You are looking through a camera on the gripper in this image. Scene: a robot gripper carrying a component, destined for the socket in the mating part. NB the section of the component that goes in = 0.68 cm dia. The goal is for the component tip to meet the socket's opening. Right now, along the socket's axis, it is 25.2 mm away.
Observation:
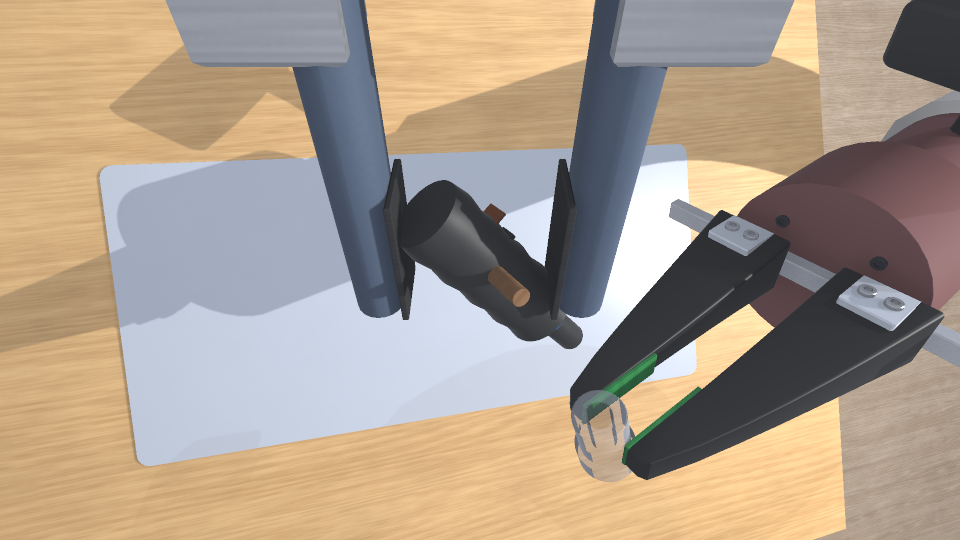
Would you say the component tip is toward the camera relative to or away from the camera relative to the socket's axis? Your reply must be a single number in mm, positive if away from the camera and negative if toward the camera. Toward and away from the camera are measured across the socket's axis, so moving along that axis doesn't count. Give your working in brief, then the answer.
Tip at (572, 338), socket at (598, 414)
Gap along the axis ≈ 25.2 mm
Pushed straight in, it lands at (583, 384)
Its miss has a component of 32.4 px away from the camera
Scale that way ≈ 3.24 px/mm
Offset = 32.4 / 3.24 = 10.0 mm
=> +10.0

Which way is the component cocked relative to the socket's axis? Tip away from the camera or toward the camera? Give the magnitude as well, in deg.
away, 1°

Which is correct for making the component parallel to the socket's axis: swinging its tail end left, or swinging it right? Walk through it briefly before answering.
Tip at (572, 338)
50 mm back along its center line: (447, 232)
If it were straight, that would be at (535, 191)
The difference has a component of 96.3 px left
At about 5.21 px/mm, that's 96.3 / 5.21 = 18.5 mm
Its tail end leans asin(18.5 / 50) = 22° that way, so its tip points right
=> right

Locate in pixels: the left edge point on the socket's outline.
(585, 417)

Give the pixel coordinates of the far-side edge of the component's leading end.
(569, 328)
